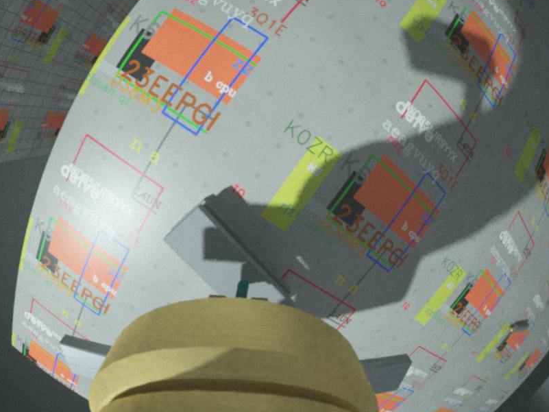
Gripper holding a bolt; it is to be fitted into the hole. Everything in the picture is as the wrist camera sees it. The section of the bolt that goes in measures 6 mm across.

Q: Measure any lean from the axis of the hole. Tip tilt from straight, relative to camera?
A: 8.1° toward the camera.
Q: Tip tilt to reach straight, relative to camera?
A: 8.1° away from the camera.
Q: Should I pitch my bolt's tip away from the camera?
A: Yes.
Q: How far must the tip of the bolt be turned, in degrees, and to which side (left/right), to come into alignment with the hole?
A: 5.5 degrees, left
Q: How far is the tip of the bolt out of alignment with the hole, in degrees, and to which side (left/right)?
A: 5.5 degrees, right
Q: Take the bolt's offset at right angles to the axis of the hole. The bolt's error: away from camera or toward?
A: Toward the camera.
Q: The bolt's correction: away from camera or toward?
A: Away from the camera.
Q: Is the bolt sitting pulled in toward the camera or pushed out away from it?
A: Pulled in toward the camera, 3.6 mm.
